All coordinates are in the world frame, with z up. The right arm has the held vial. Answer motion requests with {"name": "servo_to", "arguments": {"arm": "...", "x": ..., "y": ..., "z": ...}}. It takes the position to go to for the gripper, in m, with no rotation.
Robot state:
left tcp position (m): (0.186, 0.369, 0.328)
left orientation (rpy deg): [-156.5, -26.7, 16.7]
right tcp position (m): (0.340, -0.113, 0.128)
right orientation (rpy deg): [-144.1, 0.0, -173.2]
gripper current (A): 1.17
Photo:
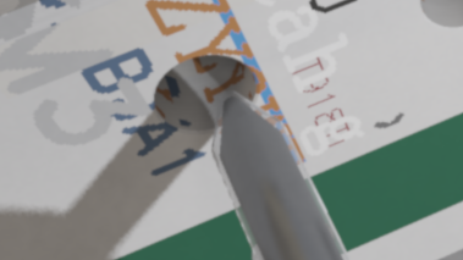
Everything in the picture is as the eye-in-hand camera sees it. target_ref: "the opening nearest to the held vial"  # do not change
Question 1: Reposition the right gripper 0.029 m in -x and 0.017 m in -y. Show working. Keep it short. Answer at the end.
Now at (0.340, -0.113, 0.128)
Move by (-0.029, -0.017, 0.000)
x: 0.340 - 0.029 = 0.311
y: -0.113 - 0.017 = -0.130
z: 0.128 + 0.000 = 0.128
Answer: {"name": "servo_to", "arguments": {"arm": "right", "x": 0.311, "y": -0.130, "z": 0.128}}
